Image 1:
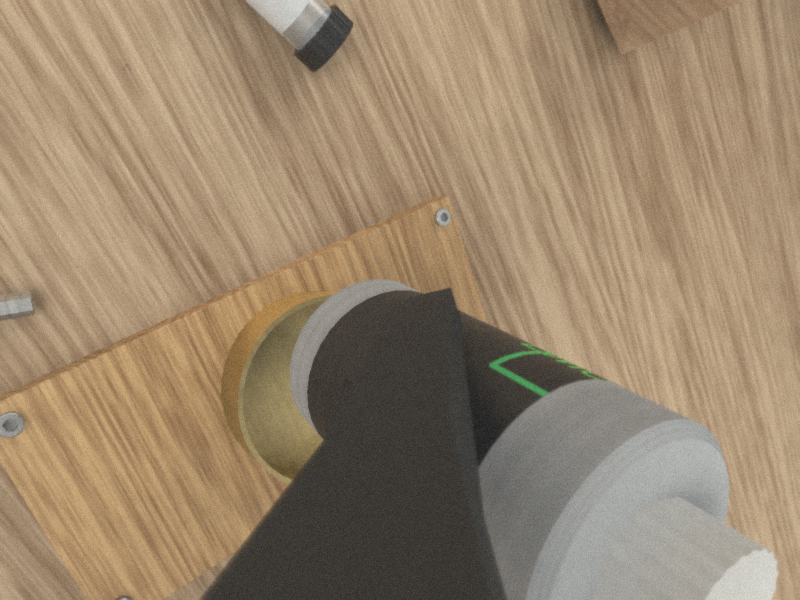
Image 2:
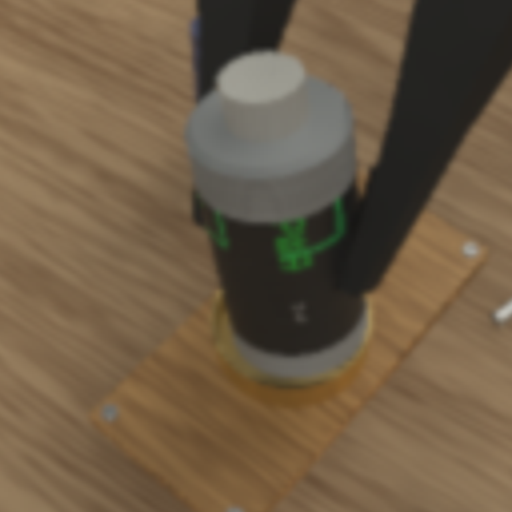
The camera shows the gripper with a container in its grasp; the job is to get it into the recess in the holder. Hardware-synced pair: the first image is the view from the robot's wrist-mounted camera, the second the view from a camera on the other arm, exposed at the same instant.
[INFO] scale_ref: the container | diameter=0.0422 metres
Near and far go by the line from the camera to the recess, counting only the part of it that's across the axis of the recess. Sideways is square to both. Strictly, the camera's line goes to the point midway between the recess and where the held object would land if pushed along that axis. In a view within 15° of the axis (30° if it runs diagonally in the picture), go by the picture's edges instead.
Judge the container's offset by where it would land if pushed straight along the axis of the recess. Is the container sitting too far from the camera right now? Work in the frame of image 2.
No

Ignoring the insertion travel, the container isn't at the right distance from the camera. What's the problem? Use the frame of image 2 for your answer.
It's too close to the camera.

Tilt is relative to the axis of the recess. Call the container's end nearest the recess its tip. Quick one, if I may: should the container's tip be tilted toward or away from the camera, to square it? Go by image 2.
Away

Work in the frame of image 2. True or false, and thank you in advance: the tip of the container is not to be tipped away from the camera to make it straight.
False

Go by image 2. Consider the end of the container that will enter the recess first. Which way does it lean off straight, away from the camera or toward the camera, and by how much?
Toward the camera, 10°

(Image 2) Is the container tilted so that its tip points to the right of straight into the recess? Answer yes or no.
yes

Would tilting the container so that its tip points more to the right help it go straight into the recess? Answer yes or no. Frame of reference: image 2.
no

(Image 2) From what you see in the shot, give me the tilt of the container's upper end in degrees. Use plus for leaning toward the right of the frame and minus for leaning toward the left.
-5°

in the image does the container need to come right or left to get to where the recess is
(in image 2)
left

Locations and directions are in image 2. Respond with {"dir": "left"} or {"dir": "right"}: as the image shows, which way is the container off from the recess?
{"dir": "right"}

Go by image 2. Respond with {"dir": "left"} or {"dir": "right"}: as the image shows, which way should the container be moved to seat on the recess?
{"dir": "left"}
